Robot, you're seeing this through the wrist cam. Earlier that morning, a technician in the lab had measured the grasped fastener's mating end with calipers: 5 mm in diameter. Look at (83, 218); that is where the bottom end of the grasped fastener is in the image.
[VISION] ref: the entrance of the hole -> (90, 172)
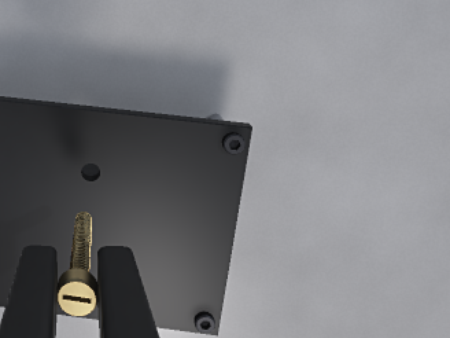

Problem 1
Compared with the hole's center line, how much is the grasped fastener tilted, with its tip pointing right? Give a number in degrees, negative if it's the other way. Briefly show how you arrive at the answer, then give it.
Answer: Tip at (83, 218)
30 mm back along its center line: (77, 294)
If it were straight, that would be at (82, 294)
The difference has a component of 4.9 px left
At about 4.42 px/mm, that's 4.9 / 4.42 = 1.1 mm
Its tail end leans asin(1.1 / 30) = 2° that way, so its tip points right
Answer: 2
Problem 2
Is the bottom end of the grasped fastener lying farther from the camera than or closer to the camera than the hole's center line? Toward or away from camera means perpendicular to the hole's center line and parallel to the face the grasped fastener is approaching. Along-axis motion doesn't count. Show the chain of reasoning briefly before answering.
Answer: Tip at (83, 218), hole at (90, 172)
Gap along the axis ≈ 15.1 mm
Pushed straight in, it lands at (84, 192)
Its miss has a component of 19.8 px farther from the camera
Scale that way ≈ 2.88 px/mm
Offset = 19.8 / 2.88 = 6.9 mm
Answer: farther
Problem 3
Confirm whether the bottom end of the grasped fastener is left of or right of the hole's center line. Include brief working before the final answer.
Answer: Tip at (83, 218), hole at (90, 172)
Gap along the axis ≈ 15.1 mm
Pushed straight in, it lands at (84, 192)
Its miss has a component of 6.2 px left
Scale that way ≈ 3.08 px/mm
Offset = 6.2 / 3.08 = 2.0 mm
Answer: left
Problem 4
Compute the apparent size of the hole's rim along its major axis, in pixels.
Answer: 19 px
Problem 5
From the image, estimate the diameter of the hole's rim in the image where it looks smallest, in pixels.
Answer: 18 px
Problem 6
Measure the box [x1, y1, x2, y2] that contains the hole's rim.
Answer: [81, 163, 100, 181]
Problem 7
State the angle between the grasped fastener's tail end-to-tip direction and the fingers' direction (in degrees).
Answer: 4 degrees
